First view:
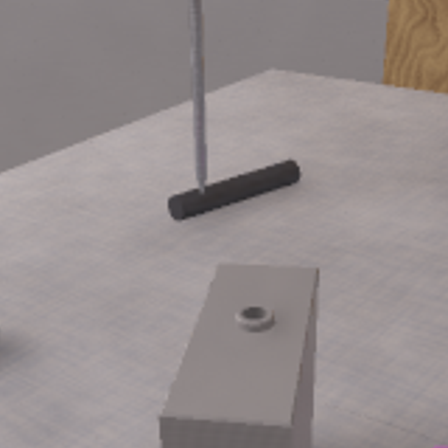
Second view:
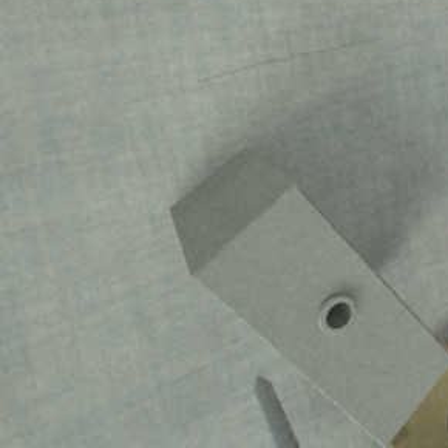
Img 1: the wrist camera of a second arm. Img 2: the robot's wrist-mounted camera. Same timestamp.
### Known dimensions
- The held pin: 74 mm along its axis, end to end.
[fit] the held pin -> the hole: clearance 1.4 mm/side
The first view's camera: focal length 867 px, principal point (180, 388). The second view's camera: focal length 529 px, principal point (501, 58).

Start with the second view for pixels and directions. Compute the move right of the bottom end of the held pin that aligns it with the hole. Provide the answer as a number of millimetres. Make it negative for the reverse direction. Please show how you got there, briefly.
Leading end at (257, 375), hole at (339, 315)
Gap along the axis ≈ 18.3 mm
Pushed straight in, it lands at (236, 325)
Its miss has a component of 106.5 px left
Scale that way ≈ 5.72 px/mm
Offset = 106.5 / 5.72 = 18.6 mm
Answer: 18.6

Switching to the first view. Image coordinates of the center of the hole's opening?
(254, 313)

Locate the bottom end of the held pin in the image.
(202, 194)

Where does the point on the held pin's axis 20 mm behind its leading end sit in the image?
(198, 90)

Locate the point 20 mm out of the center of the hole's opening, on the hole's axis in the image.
(254, 215)

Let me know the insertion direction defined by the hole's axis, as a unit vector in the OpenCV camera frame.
[0.05, 0.84, 0.55]

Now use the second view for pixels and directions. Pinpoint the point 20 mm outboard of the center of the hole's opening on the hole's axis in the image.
(378, 363)

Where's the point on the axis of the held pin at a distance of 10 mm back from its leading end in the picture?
(273, 412)

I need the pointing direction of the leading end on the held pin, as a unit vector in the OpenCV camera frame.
[-0.59, -0.01, 0.81]

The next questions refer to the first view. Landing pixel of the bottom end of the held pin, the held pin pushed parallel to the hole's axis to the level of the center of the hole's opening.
(205, 277)

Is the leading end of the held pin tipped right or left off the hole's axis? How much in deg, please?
0 degrees
